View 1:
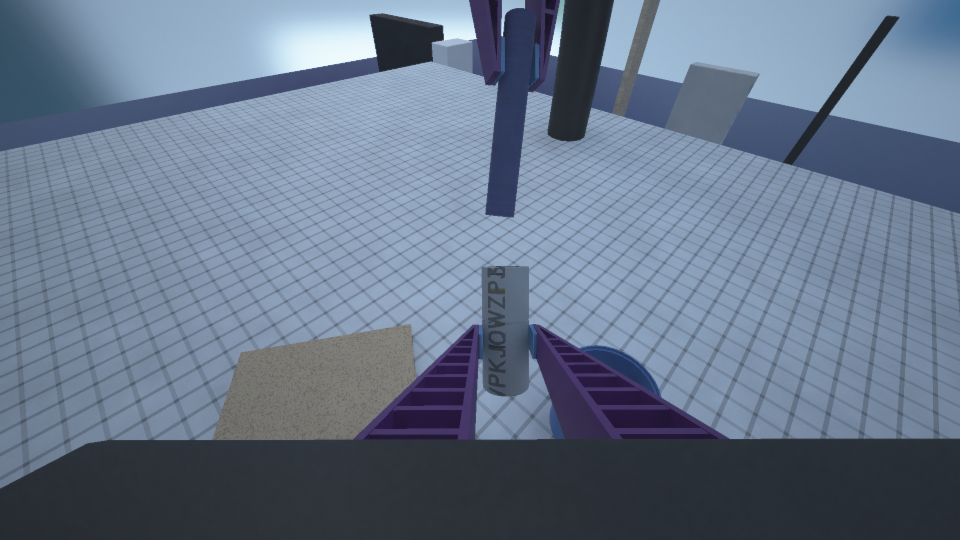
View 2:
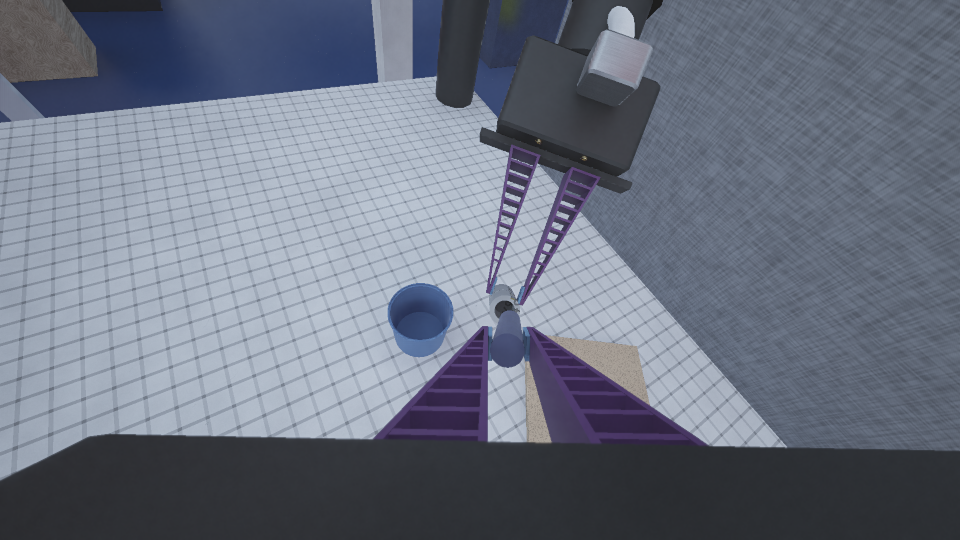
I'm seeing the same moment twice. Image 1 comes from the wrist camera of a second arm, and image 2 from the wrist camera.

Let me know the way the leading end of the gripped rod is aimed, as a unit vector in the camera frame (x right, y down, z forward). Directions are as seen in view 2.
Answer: [0.10, -0.02, 1.00]
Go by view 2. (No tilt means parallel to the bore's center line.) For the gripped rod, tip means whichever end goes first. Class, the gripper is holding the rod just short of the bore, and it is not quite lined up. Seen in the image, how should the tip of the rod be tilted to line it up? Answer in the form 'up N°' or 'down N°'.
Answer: up 6.4°
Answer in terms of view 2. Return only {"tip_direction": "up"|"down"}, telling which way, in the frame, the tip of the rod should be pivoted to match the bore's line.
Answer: {"tip_direction": "up"}
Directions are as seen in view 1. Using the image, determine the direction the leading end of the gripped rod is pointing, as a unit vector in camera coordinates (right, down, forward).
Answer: [-0.10, 0.98, 0.16]
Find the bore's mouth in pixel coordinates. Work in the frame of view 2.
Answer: [504, 310]
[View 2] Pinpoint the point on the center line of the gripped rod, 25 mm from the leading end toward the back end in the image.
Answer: [509, 327]
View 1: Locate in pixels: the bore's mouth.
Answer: [505, 266]
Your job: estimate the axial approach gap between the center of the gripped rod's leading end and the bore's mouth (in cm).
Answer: 2.30
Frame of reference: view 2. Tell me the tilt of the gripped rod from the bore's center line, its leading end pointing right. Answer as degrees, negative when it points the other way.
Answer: 4.4
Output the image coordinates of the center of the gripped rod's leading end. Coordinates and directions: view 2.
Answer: [509, 320]
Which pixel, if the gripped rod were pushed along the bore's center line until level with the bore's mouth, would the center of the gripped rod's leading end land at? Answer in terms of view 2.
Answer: [507, 312]
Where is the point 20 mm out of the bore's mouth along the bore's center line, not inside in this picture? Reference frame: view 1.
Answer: [504, 222]
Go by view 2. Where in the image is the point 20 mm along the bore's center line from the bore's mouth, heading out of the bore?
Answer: [506, 317]
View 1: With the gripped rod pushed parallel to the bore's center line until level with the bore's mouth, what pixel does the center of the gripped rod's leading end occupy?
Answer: [499, 266]
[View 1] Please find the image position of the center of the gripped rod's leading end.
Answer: [499, 215]
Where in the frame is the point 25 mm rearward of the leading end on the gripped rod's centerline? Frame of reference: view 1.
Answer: [505, 158]
